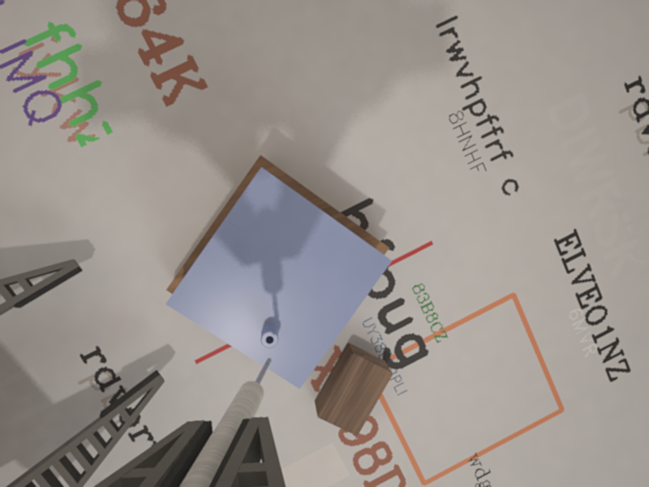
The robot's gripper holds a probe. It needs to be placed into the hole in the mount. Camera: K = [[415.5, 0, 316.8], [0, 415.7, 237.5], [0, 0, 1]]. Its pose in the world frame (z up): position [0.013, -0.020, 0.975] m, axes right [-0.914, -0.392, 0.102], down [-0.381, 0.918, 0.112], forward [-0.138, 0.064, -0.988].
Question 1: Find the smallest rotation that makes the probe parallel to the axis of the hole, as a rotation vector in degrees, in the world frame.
[0, -10, 0]

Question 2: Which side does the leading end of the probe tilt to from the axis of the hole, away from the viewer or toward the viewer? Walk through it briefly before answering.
Leading end at (270, 358)
50 mm back along its center line: (237, 419)
If it were straight, that would be at (268, 432)
The difference has a component of 11.7 px toward the viewer
At about 3.54 px/mm, that's 11.7 / 3.54 = 3.3 mm
Its rear end leans asin(3.3 / 50) = 4° that way, so its leading end points away from the viewer
Final answer: Away

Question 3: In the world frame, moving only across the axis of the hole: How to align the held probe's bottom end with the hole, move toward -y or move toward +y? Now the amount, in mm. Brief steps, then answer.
Move to the right ≈ -0.5 mm, along [-0.93, -0.36, 0.00]
Move away from the viewer ≈ -2.6 mm, along [-0.36, 0.93, 0.00]
y: -0.5 × -0.36 + -2.6 × 0.93 = -2.2 mm
Final answer: -y, 2.2 mm

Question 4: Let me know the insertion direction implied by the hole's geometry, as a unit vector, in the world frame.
[0.00, 0.00, -1.00]

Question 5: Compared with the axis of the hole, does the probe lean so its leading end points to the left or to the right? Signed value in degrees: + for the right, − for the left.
10

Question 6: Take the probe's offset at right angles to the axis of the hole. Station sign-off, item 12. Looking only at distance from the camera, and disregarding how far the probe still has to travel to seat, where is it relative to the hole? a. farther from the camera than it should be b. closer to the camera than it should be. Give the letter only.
a

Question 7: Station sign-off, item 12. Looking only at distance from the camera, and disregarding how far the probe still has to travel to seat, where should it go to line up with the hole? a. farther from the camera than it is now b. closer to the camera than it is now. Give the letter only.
b

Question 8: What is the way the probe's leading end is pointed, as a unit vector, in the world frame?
[-0.18, 0.00, -0.98]
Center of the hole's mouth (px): (269, 339)
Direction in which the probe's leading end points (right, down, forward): [0.06, -0.04, 1.00]
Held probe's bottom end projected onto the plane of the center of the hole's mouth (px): (270, 346)
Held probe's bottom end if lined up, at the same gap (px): (269, 351)
